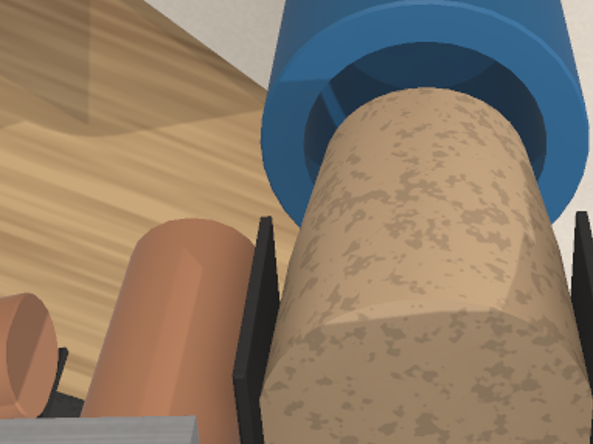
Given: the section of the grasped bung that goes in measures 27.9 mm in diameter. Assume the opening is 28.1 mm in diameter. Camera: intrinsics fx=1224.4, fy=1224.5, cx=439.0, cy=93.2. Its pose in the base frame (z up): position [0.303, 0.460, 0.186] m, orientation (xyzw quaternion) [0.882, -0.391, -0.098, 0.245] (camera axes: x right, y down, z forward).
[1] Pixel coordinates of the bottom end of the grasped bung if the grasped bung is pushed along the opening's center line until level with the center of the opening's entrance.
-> (425, 157)

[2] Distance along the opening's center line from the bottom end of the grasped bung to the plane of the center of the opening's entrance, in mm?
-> 4 mm

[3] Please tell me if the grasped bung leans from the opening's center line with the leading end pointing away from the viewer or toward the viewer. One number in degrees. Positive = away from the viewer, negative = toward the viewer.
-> -2

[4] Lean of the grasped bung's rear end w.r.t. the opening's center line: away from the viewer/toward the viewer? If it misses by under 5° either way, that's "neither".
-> neither

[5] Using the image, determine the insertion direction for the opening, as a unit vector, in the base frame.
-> [0.00, 0.00, -1.00]

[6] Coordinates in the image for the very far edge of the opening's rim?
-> (427, 245)

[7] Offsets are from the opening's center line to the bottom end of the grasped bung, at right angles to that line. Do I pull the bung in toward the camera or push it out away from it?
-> Pull it in toward the camera, 1 mm.

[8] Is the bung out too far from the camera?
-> Yes

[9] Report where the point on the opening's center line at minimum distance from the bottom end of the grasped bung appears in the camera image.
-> (425, 165)

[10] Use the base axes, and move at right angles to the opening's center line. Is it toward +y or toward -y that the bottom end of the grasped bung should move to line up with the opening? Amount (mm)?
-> +y, 1 mm

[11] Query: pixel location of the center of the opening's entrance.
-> (425, 148)

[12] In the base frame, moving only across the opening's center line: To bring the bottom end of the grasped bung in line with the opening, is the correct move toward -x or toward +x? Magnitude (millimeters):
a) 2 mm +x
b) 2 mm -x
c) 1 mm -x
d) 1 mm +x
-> d

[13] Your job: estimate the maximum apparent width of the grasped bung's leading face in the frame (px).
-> 205 px

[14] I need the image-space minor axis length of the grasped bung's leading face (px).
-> 166 px

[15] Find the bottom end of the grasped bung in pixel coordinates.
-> (425, 174)

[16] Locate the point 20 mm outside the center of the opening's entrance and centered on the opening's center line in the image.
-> (427, 256)

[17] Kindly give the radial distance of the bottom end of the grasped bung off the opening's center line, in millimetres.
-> 1 mm

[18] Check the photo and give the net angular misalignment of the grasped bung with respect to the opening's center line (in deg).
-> 2°
